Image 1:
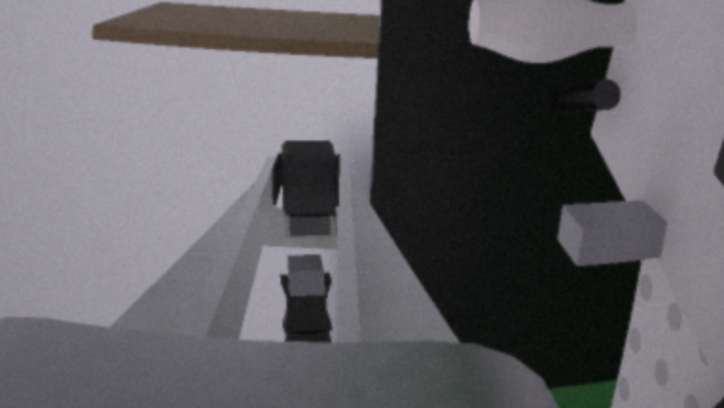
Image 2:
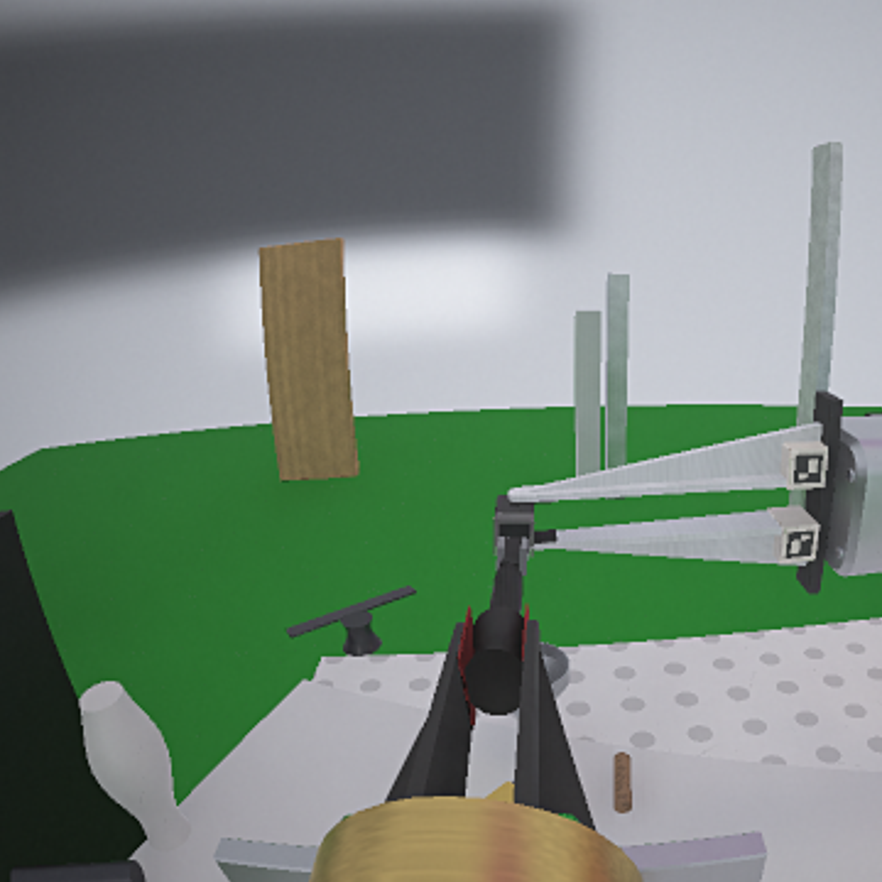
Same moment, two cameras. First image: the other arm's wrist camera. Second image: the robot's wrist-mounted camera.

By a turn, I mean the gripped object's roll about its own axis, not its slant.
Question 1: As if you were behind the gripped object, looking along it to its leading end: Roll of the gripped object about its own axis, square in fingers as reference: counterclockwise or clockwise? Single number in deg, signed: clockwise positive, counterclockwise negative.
7
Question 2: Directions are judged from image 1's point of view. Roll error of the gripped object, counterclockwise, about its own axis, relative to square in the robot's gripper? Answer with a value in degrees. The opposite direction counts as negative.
7
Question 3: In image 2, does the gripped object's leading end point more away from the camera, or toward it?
Away
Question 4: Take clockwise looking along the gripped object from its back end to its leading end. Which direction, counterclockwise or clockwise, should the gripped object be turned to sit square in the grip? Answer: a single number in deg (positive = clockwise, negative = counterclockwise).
-7
